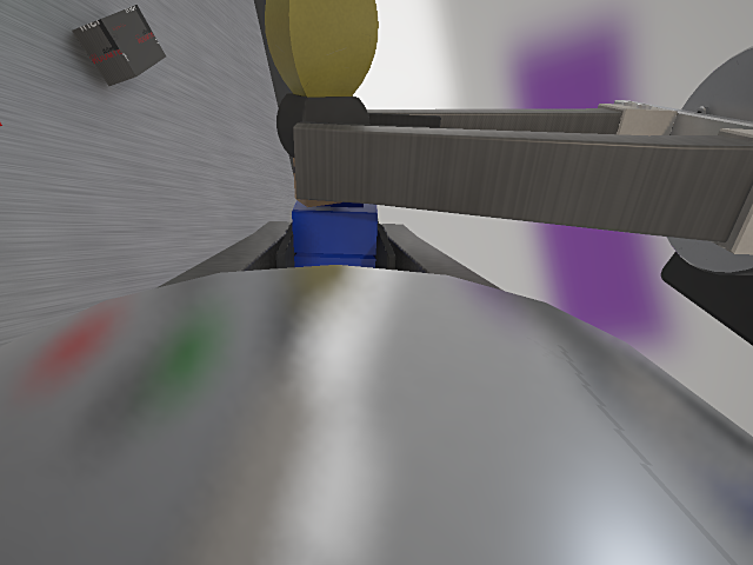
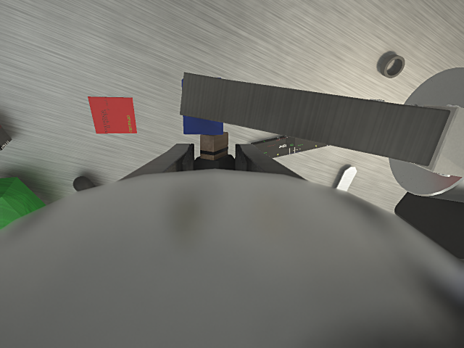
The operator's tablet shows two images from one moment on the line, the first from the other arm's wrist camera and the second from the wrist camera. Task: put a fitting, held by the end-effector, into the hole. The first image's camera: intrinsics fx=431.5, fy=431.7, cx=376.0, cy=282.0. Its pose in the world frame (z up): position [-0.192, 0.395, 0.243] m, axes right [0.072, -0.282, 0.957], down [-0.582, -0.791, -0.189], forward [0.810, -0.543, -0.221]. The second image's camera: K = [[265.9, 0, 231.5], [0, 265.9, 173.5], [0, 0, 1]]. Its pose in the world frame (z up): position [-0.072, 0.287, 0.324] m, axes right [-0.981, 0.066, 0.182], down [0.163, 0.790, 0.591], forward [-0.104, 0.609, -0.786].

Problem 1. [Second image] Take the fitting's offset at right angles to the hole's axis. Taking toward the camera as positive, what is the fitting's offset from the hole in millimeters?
-3.2 mm
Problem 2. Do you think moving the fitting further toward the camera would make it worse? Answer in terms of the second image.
No
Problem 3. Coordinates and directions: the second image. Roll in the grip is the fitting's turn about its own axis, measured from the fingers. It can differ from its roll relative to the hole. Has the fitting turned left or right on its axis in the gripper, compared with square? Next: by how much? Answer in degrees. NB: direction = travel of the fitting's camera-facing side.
31° left
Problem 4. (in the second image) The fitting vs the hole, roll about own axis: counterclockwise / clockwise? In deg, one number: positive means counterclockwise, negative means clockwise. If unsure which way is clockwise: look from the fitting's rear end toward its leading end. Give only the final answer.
31
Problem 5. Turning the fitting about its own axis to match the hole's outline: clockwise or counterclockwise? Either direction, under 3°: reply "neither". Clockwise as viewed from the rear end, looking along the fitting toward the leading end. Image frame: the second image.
clockwise
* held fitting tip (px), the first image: (324, 200)
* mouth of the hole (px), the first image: (336, 202)
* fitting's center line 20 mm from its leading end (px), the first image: (323, 126)
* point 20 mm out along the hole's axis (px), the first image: (336, 131)
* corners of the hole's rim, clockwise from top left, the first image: (311, 196), (363, 198), (363, 207), (307, 206)
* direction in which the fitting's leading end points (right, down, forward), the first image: [-0.04, 0.88, 0.46]
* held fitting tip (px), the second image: (214, 133)
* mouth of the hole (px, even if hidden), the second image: (204, 130)
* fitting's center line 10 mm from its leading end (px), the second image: (214, 152)
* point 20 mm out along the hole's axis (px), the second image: (204, 169)
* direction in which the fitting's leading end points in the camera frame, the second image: [0.02, -0.95, -0.31]
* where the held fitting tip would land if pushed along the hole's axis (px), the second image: (214, 129)
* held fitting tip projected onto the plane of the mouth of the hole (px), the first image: (324, 206)
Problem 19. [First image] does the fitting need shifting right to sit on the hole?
yes
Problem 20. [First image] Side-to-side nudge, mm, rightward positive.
3.6 mm
